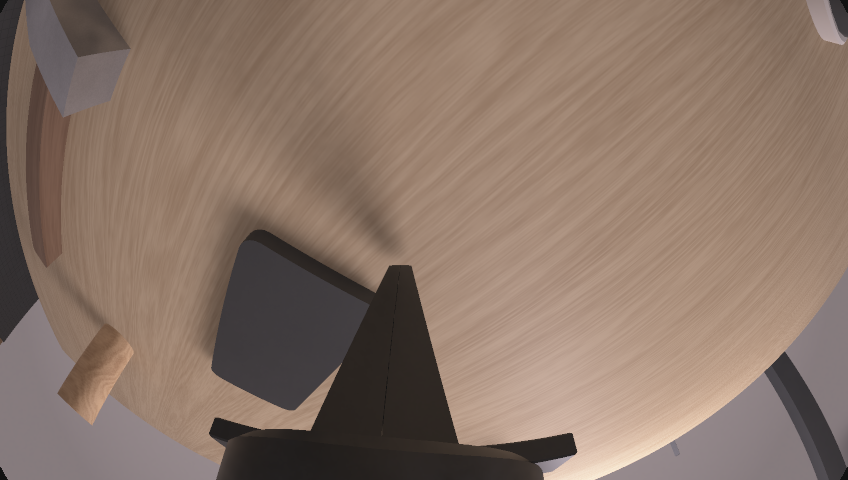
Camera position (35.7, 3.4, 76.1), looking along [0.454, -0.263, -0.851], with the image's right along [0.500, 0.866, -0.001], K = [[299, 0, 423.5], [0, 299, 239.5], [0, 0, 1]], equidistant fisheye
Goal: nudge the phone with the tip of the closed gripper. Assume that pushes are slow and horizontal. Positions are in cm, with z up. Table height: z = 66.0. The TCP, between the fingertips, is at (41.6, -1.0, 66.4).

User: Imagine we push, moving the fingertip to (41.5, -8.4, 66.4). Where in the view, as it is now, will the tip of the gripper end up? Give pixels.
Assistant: (281, 321)

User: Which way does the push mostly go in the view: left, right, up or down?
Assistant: left

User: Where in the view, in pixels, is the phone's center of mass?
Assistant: (274, 348)

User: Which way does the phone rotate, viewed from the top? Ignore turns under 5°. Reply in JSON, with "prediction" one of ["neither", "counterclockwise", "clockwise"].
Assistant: {"prediction": "counterclockwise"}

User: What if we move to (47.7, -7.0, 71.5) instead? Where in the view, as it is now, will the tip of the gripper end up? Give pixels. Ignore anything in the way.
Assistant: (363, 456)
